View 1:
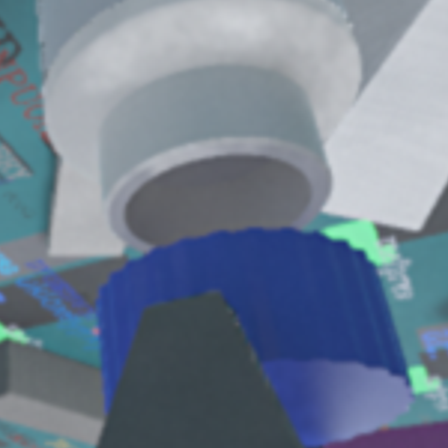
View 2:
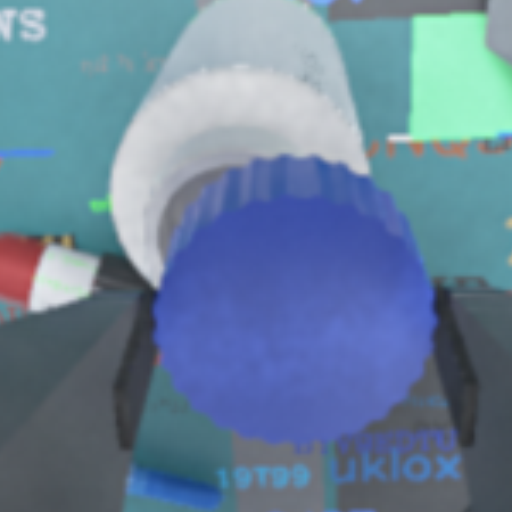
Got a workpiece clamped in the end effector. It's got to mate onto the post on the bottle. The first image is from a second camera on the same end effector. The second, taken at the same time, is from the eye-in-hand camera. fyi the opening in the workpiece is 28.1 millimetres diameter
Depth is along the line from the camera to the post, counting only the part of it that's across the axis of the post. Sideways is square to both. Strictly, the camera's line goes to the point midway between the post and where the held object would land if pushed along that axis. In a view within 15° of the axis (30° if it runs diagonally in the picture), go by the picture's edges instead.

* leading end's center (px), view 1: (230, 295)
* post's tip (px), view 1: (215, 208)
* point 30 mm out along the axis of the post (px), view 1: (260, 446)
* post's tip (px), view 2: (236, 242)
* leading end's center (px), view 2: (293, 275)
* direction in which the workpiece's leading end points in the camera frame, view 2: [0.01, -0.48, 0.88]
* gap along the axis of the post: 8.3 mm
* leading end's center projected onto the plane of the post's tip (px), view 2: (292, 251)
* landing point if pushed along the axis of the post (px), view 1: (220, 240)
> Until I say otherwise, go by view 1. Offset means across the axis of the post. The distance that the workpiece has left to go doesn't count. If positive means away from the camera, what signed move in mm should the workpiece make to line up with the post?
-8.2 mm
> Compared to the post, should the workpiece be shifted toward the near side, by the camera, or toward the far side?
Toward the near side, 8.2 mm.
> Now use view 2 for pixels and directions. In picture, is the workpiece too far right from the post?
Yes
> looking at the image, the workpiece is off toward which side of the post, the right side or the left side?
the right side
